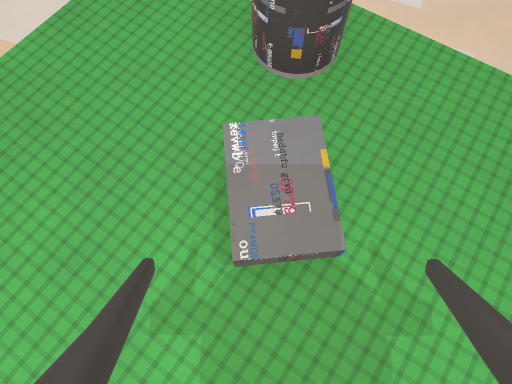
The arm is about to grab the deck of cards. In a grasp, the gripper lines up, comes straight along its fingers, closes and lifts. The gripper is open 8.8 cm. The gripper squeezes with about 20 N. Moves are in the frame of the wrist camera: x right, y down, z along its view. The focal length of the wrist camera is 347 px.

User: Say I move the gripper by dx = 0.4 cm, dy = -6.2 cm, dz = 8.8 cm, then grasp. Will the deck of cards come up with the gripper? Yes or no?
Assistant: No

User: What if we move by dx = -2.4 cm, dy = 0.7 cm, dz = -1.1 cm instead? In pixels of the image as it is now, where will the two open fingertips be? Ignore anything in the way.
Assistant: (60, 297) and (361, 298)
